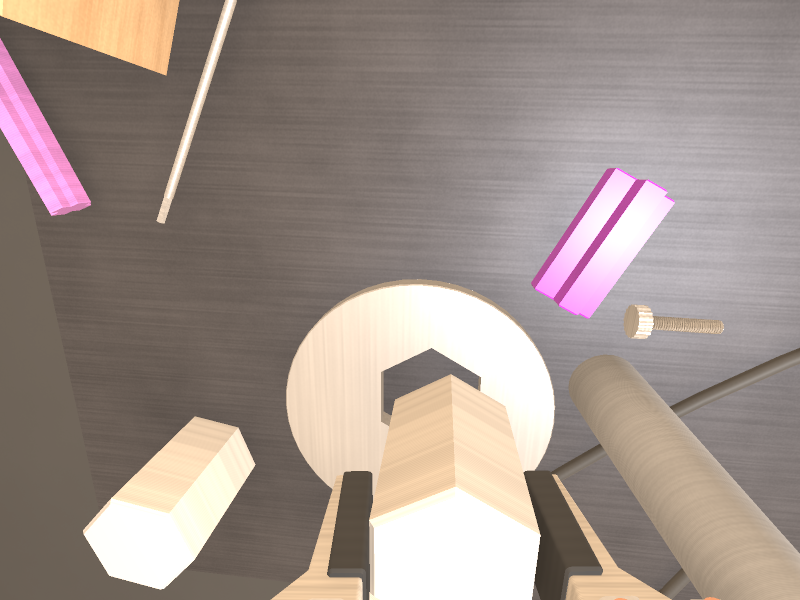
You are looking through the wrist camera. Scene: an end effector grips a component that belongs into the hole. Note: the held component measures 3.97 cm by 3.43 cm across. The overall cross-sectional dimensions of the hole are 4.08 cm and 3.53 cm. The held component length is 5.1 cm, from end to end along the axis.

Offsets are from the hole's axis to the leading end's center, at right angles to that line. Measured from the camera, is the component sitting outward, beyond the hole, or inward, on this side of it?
Outward
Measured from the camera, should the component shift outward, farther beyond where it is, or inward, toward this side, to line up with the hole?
Inward
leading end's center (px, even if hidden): (448, 428)
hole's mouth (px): (429, 400)
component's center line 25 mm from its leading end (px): (449, 482)
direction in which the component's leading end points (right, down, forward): [0.10, -0.28, 0.95]
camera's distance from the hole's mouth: 15.4 cm
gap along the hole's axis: 15.8 mm
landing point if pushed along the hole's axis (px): (447, 402)
